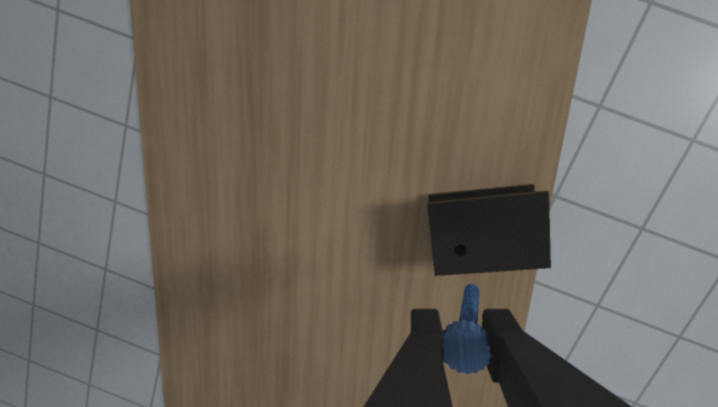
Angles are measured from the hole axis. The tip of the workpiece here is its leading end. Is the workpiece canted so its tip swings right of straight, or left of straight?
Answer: Right
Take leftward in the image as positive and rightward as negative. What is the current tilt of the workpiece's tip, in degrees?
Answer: -9°
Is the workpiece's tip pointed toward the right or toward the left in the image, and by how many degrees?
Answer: Toward the right, 9°
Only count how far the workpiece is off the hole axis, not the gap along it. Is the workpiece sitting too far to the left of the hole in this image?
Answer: No
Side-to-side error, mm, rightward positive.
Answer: 1 mm
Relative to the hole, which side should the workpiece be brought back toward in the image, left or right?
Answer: Left
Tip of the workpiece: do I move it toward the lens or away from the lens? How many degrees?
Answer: Toward the lens, 2°
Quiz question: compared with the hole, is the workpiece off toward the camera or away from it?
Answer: Away from it
